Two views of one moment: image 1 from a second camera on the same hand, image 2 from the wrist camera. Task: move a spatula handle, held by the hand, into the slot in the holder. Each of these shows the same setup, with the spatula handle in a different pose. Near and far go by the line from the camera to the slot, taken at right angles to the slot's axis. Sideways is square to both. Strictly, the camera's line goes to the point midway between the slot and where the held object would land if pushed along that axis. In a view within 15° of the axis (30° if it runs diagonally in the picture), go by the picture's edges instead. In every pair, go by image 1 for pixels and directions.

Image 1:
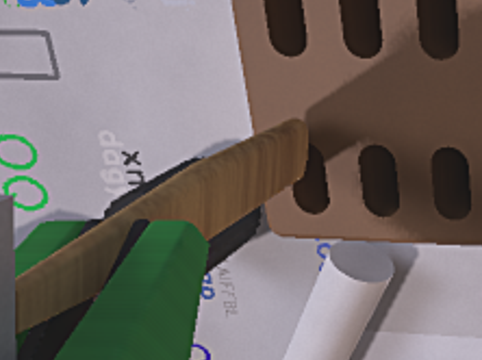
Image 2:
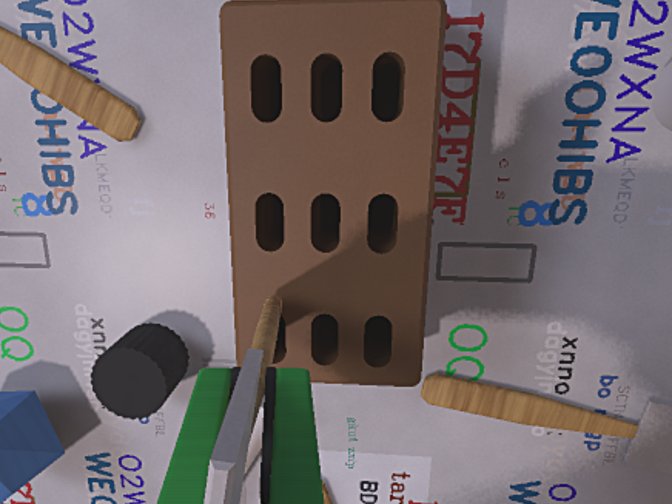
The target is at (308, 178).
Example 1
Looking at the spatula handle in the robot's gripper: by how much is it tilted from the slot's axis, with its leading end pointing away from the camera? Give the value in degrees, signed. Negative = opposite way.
8.9

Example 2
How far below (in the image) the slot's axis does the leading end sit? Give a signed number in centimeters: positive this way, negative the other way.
-0.72

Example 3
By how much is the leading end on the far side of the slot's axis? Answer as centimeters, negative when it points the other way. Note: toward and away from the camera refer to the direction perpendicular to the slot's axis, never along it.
-0.53

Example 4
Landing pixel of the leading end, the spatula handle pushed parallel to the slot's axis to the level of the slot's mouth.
(305, 142)

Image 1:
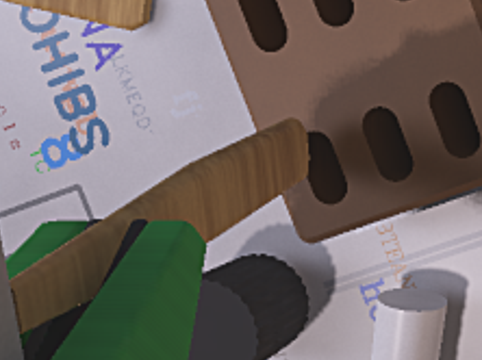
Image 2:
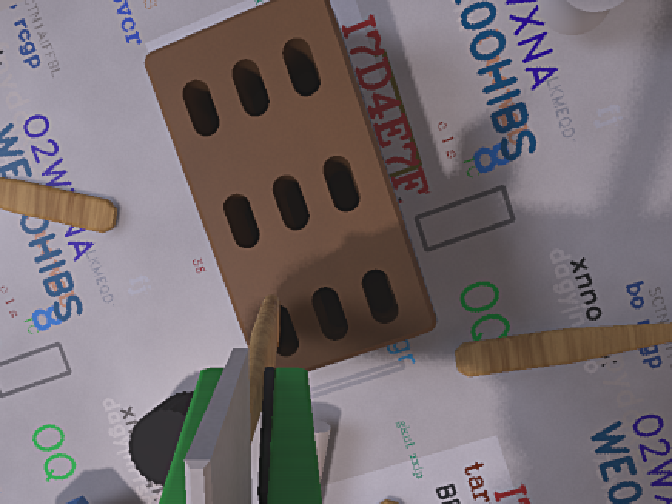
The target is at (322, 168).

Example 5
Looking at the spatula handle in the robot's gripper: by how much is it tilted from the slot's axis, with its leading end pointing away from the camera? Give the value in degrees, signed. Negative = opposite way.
4.3

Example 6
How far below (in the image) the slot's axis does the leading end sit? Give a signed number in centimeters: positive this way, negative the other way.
-0.62

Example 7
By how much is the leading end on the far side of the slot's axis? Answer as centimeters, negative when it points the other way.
0.06

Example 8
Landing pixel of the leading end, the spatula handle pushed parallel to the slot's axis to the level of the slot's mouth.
(312, 143)

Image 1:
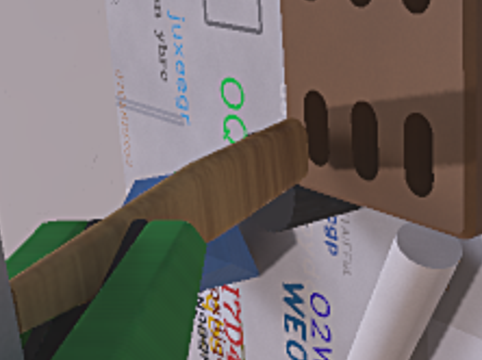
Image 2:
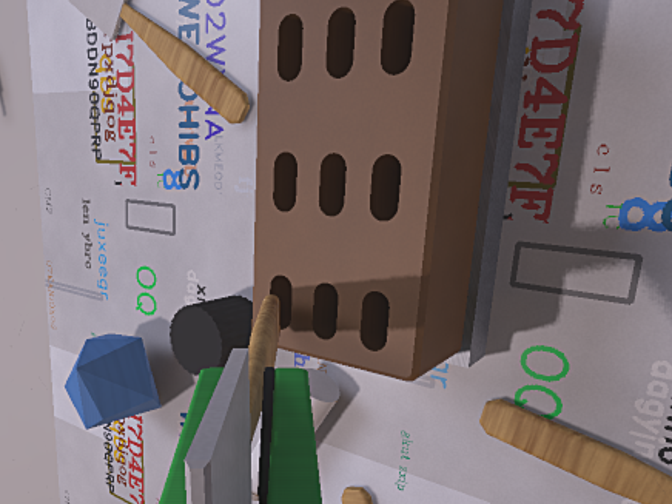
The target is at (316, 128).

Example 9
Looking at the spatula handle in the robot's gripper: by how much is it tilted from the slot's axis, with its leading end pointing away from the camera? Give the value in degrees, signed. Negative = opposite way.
33.8

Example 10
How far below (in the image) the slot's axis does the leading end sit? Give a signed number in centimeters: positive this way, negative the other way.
0.32

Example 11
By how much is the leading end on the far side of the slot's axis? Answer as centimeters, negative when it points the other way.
0.10

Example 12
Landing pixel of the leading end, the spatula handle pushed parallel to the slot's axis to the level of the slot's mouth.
(317, 142)
